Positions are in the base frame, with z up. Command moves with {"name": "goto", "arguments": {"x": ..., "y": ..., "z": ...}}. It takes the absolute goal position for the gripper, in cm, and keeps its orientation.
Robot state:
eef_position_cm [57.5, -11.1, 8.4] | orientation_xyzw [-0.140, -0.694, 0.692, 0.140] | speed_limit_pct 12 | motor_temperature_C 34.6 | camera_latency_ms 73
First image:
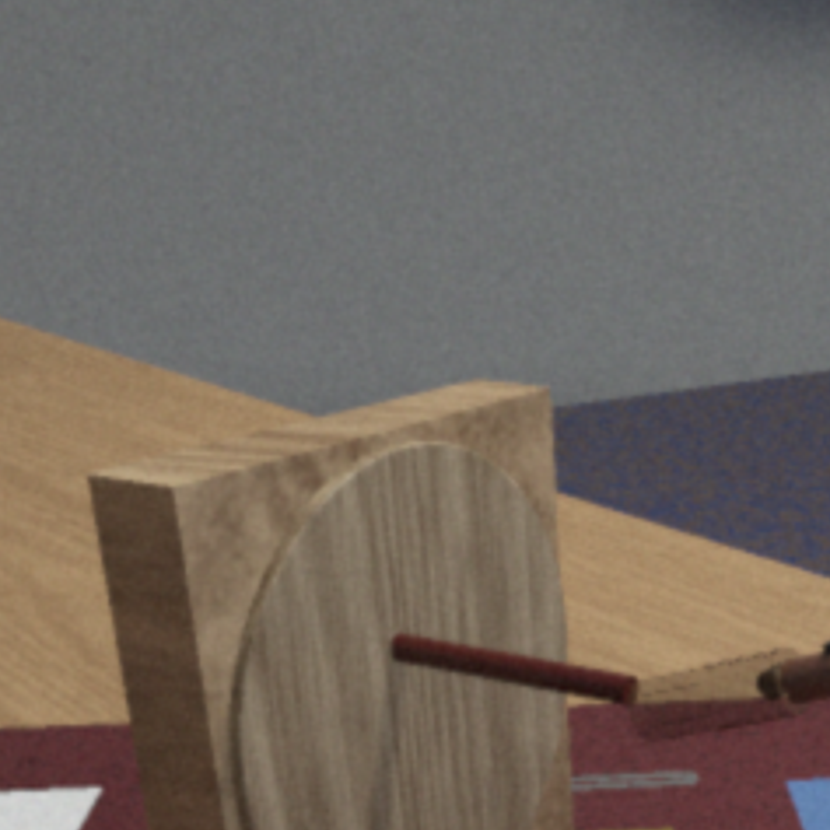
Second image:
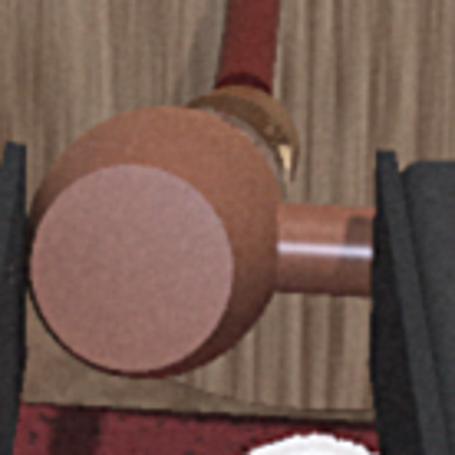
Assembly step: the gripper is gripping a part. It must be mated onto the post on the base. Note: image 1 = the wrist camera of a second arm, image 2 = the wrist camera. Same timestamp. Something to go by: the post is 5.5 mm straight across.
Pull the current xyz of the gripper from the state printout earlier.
[57.5, -11.1, 8.4]
